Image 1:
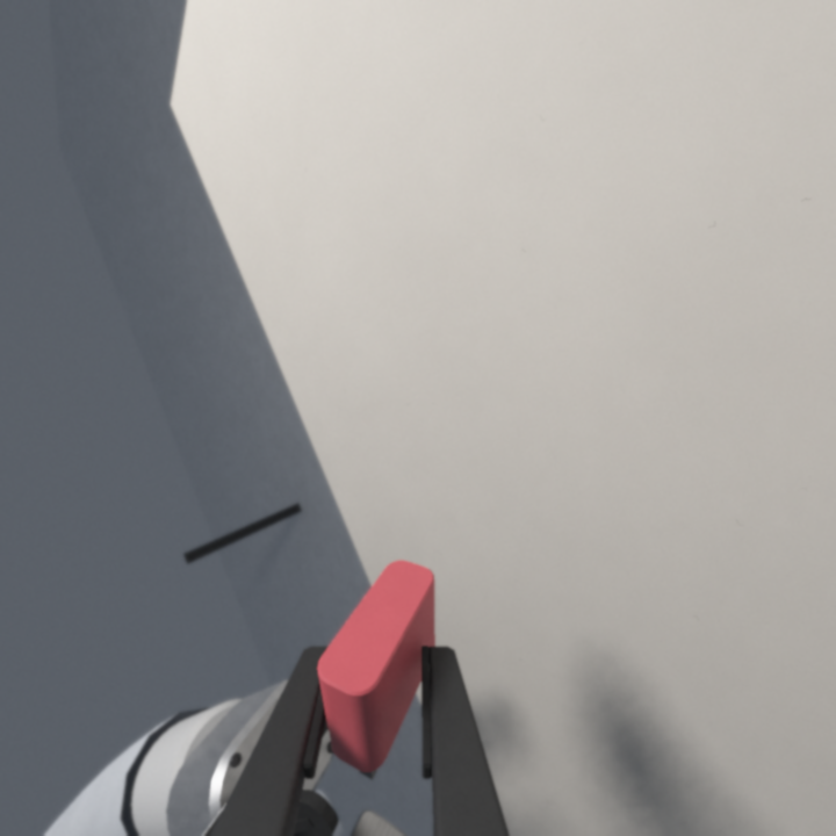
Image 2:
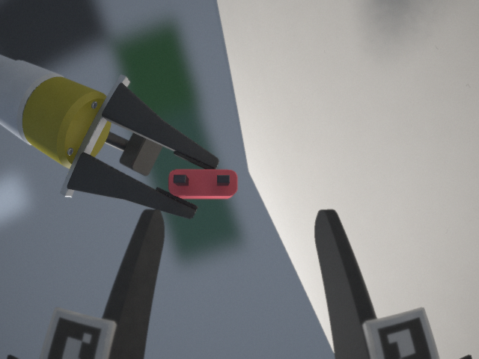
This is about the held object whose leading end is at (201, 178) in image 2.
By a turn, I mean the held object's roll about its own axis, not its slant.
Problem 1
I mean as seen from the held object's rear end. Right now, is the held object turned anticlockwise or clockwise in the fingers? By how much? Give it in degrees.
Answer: Clockwise, 25°
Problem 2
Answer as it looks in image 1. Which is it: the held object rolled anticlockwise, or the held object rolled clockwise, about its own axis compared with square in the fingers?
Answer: Clockwise
